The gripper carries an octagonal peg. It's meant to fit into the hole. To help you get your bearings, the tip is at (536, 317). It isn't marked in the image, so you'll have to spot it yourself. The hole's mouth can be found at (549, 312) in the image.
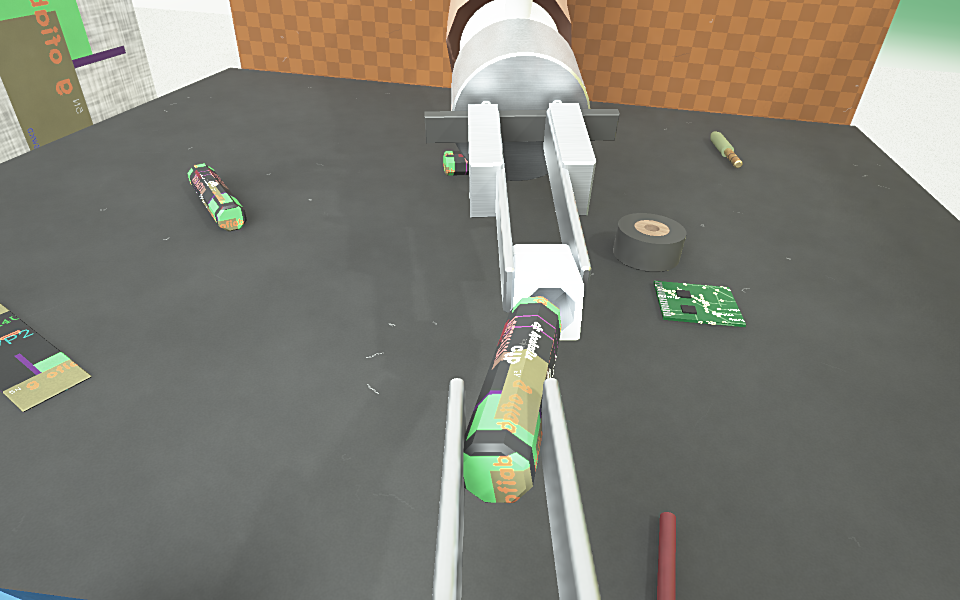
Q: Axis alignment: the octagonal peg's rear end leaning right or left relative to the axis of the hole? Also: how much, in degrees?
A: 11.5° left
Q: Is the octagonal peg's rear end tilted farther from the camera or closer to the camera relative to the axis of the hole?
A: Closer
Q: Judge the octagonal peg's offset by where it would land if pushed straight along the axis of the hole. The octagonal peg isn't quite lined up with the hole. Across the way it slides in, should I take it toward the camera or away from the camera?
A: away
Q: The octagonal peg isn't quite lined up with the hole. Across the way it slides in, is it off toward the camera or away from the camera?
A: toward
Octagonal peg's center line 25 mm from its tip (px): (525, 357)
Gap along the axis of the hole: 5.5 mm
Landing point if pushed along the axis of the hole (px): (534, 310)
